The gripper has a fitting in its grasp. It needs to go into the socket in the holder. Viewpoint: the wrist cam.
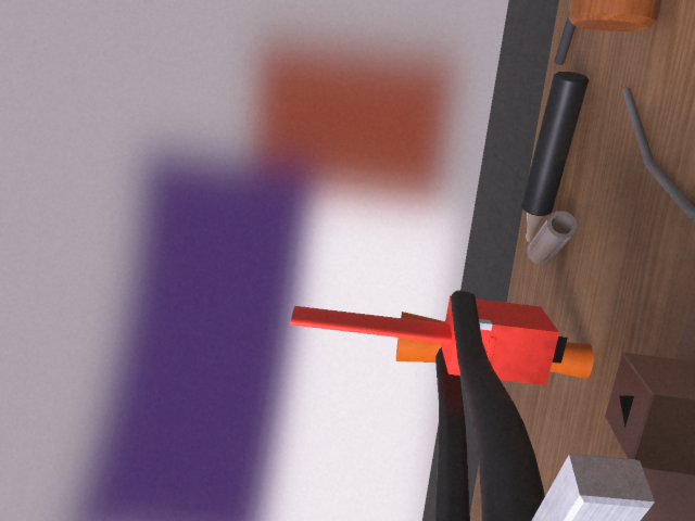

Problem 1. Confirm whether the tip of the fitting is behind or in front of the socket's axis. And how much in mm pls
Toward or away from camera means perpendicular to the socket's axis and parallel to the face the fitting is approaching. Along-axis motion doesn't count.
26.2 mm behind
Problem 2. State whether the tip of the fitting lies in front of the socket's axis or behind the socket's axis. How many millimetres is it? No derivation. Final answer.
26.2 mm behind
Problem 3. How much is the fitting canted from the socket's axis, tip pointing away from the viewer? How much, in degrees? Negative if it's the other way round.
4
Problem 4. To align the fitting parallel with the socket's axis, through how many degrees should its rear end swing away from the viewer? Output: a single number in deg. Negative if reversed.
4
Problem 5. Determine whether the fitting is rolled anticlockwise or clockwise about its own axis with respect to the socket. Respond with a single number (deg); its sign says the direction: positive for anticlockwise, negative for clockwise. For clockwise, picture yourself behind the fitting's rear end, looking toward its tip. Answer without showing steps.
1
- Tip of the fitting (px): [562, 346]
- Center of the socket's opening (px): [626, 406]
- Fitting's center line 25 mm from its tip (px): [472, 336]
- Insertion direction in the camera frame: [0.99, 0.12, -0.06]
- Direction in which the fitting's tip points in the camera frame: [0.99, 0.12, 0.02]
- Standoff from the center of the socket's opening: 7.6 mm
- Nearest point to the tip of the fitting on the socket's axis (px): [592, 401]
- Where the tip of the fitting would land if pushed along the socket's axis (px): [590, 350]
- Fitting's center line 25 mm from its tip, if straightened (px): [470, 334]
